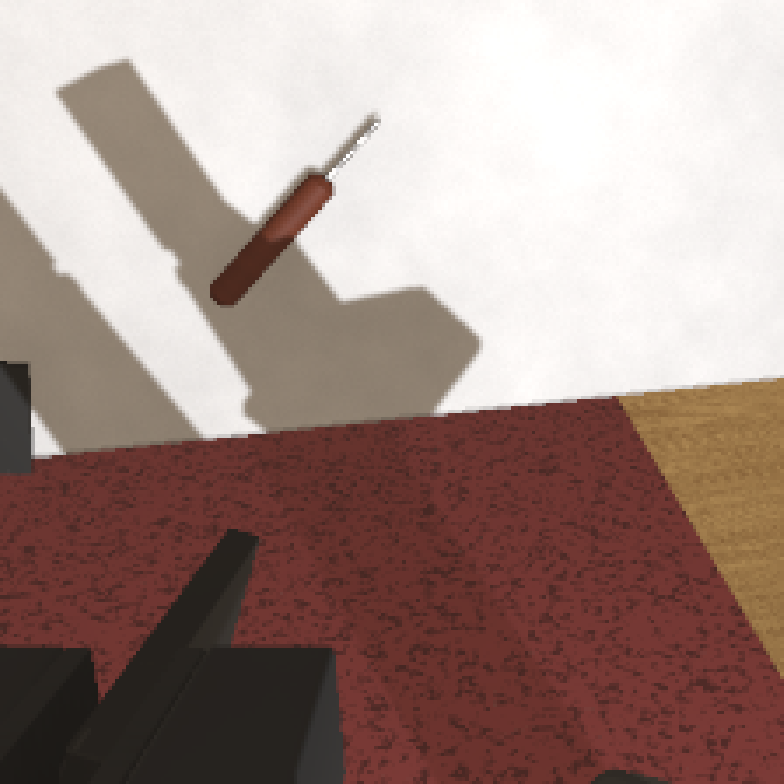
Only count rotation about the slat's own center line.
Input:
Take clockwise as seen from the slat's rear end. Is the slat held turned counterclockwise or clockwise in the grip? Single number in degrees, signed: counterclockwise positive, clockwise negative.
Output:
-20
